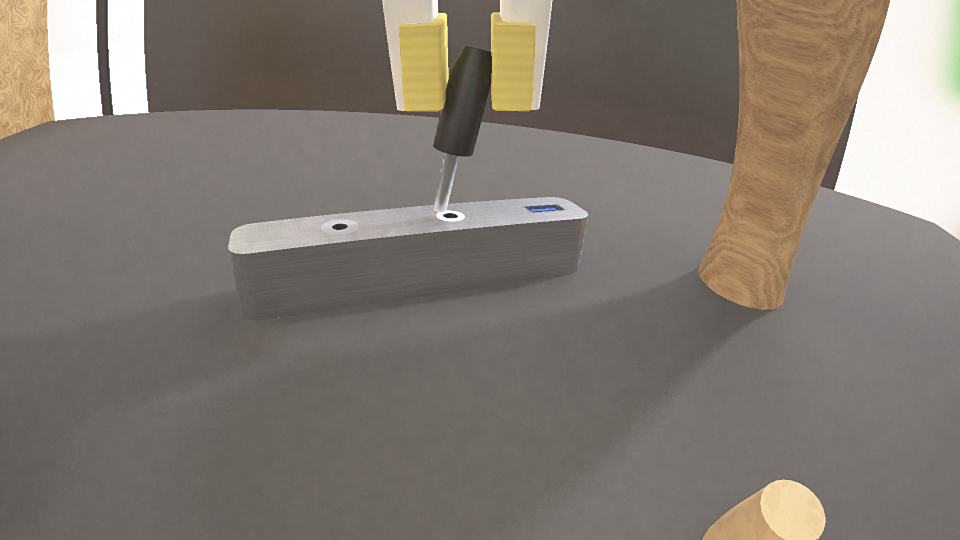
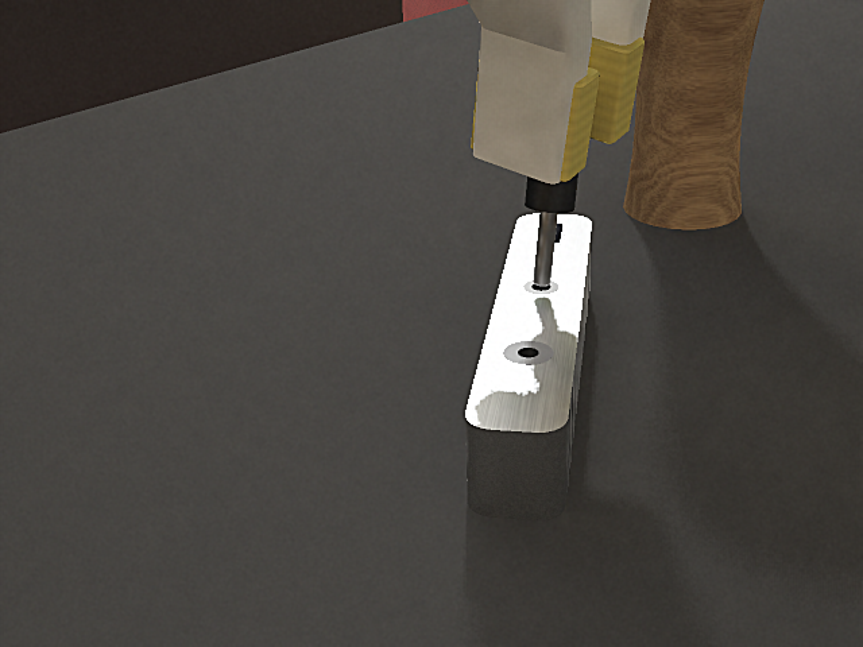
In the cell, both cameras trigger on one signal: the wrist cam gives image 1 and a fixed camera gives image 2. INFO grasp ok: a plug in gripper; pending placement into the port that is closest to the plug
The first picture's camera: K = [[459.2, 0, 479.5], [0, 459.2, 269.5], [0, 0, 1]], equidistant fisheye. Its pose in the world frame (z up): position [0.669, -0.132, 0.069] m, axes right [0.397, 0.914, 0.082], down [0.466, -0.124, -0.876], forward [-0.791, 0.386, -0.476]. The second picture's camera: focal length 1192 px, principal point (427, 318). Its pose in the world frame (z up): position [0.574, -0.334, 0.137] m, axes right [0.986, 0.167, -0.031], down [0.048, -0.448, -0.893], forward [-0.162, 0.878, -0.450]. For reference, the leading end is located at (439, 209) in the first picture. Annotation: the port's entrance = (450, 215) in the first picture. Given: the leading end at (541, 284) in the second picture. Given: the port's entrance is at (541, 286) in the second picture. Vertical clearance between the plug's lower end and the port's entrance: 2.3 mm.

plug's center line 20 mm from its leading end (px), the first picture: (454, 142)
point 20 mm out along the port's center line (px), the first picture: (454, 148)
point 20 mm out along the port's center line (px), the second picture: (542, 205)
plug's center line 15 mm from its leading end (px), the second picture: (548, 220)
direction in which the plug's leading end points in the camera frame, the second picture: [-0.07, 0.94, 0.33]
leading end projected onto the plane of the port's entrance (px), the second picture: (541, 293)
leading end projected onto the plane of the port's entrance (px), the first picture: (438, 217)
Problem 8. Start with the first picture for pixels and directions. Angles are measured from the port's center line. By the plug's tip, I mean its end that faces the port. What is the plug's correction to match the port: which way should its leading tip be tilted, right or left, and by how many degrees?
Right, 9 degrees
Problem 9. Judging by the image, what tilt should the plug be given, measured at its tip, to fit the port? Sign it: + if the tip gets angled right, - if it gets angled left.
9°
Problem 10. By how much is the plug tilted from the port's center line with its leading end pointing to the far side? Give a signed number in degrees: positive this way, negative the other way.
1
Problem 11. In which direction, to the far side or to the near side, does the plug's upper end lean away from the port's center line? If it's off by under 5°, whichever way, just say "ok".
ok
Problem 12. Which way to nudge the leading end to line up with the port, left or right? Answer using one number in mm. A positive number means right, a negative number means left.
3.3
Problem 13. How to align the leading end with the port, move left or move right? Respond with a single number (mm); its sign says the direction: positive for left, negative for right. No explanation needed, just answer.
-3.3
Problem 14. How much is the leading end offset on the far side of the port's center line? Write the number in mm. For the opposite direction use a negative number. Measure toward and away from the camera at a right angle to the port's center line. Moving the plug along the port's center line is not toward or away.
-1.6
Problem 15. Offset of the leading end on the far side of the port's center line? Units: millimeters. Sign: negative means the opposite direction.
-1.6
